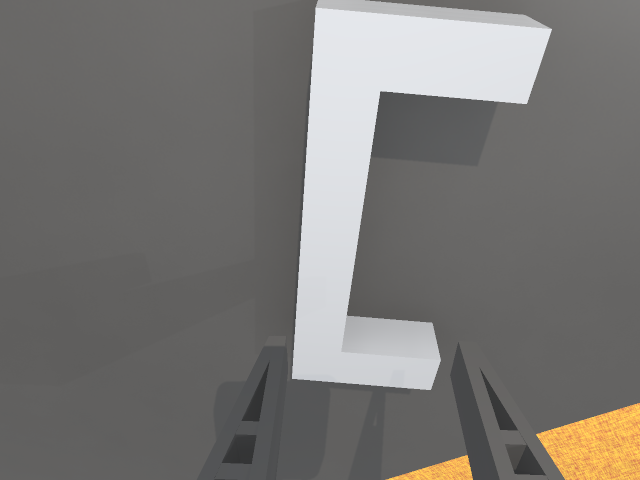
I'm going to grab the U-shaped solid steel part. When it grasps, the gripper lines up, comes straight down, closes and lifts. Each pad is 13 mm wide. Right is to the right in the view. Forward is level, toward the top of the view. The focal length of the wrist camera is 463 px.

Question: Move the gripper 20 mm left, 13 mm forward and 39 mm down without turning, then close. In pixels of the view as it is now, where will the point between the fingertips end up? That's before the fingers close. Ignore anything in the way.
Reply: [303, 233]

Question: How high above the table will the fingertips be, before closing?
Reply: 25 mm

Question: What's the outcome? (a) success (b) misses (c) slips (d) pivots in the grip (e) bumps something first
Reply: b
